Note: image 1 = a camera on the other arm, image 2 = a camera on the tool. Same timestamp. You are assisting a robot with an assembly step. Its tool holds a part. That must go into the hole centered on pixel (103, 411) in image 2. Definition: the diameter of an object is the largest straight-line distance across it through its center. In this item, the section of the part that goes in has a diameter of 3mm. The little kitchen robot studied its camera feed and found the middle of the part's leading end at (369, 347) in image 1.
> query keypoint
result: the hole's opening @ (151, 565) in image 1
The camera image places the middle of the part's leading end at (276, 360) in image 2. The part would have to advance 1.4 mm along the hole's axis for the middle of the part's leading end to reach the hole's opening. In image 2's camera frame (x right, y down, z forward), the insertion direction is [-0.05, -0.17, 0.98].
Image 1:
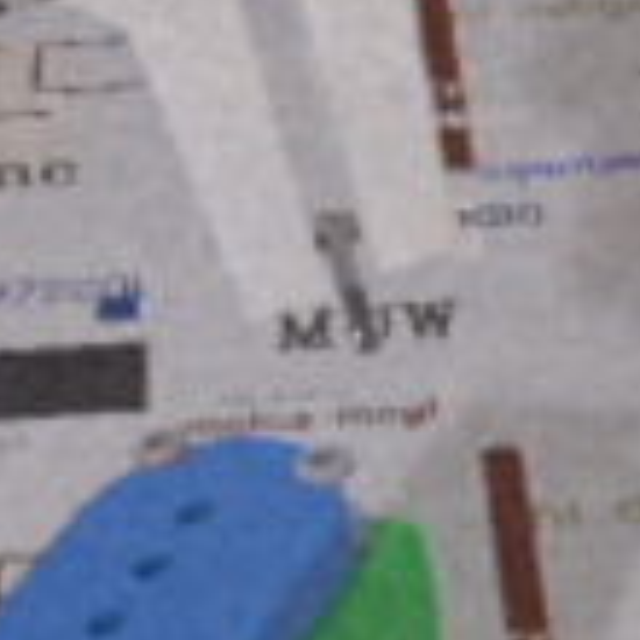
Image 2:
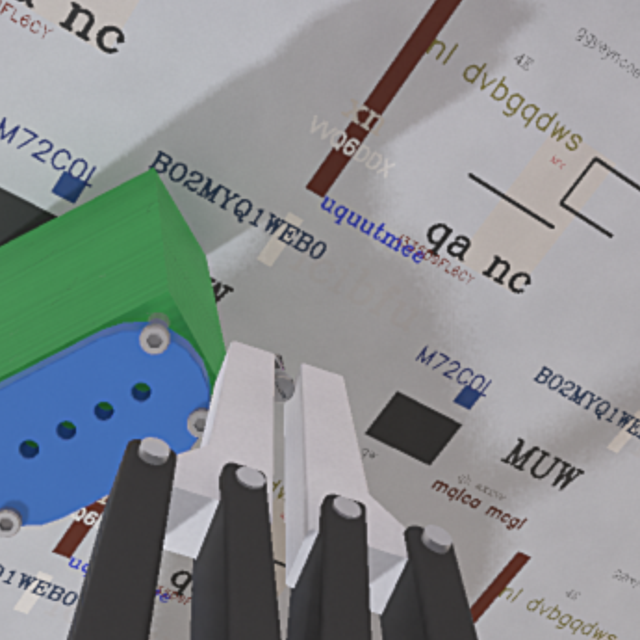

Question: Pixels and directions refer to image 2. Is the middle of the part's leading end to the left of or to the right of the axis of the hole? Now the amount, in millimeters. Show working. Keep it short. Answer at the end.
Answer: Leading end at (276, 360), hole at (103, 411)
Gap along the axis ≈ 1.4 mm
Pushed straight in, it lands at (275, 357)
Its miss has a component of 166.0 px right
Scale that way ≈ 4.65 px/mm
Offset = 166.0 / 4.65 = 35.7 mm
Answer: 35.7 mm right
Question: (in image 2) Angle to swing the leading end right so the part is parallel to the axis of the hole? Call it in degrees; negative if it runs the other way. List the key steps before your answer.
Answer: Leading end at (276, 360)
10 mm back along its center line: (278, 377)
If it were straight, that would be at (278, 377)
The difference has a component of 0.0 px right
At about 4.88 px/mm, that's 0.0 / 4.88 = 0.0 mm
Its tail end leans asin(0.0 / 10) = 0° that way
Answer: 0
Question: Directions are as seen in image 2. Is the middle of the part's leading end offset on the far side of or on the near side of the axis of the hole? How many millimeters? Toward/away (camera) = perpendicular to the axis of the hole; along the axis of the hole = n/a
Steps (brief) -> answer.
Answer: Image 2: leading end at (276, 360), hole at (103, 411)
Image 1: leading end at (369, 347), hole at (151, 565)
Let g be the gap along the axis, d the offset away from image 2's camera, and s the offset to the right in image 2
s ≈ 35.7 mm
In image 2 it looks -19.7 mm out along the axis: 0.4 g + 0.9 d - 0.19 s = -19.7
In image 1 it looks 13.8 mm out along the axis: 0.82 g - 0.55 d + 0.12 s = 13.8
Solving: g = 1.5 mm, d = -15.0 mm
Answer: 15.0 mm to the near side
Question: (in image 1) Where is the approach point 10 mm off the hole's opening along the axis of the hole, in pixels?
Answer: (121, 490)
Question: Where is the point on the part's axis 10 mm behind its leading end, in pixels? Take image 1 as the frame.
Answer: (346, 273)
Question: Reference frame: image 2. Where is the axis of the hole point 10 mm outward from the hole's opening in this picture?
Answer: (97, 430)
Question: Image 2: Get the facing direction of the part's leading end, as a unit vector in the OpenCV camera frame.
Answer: [-0.05, -0.17, 0.98]
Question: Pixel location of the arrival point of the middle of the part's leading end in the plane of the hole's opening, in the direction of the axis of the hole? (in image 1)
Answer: (372, 358)
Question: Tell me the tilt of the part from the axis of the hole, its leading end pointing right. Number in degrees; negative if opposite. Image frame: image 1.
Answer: 0
